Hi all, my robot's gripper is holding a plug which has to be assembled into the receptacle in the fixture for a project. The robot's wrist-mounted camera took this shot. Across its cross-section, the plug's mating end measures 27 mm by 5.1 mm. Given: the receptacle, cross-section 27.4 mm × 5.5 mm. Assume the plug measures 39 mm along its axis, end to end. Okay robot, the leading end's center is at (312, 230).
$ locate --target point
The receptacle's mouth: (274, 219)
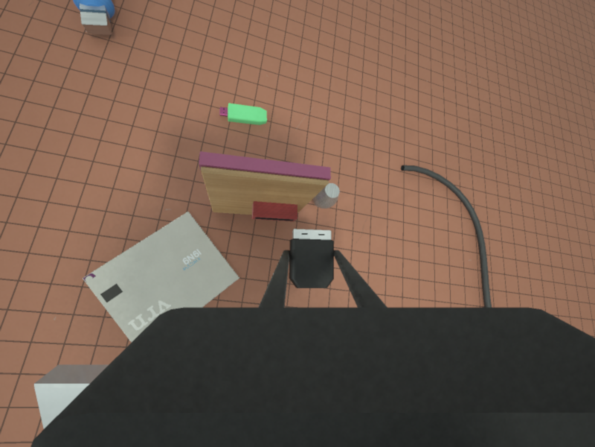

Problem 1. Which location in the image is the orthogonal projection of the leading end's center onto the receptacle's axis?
(274, 230)
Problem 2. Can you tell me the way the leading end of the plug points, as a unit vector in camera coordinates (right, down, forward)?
[0.02, -0.99, 0.14]
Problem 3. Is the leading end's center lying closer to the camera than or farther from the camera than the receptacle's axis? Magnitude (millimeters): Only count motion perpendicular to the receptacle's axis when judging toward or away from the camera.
Can't tell exactly from this view: probably between 8.0 mm closer and 5.0 mm farther. I'd look again from closer, or from another side.
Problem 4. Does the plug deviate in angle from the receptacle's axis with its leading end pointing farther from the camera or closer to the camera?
closer
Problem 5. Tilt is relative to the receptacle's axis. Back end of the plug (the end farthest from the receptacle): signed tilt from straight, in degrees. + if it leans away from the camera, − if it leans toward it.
4°
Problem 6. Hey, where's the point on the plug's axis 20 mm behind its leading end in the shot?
(311, 259)
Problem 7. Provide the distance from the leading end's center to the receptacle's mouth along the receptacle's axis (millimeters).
8.3
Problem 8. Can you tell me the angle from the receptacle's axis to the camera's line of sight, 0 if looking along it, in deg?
77
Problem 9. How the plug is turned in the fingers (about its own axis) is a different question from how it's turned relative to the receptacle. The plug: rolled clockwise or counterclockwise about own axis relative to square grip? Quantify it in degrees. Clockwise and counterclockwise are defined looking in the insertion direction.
13 degrees clockwise
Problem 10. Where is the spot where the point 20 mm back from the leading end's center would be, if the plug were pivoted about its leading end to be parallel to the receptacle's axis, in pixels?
(312, 259)
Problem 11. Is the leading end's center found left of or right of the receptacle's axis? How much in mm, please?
26.2 mm right
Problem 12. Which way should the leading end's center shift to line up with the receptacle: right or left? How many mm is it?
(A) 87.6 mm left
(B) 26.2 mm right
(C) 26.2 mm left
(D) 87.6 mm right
C
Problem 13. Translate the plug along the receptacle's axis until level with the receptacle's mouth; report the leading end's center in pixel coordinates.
(311, 218)
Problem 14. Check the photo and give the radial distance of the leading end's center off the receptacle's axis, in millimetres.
26.5
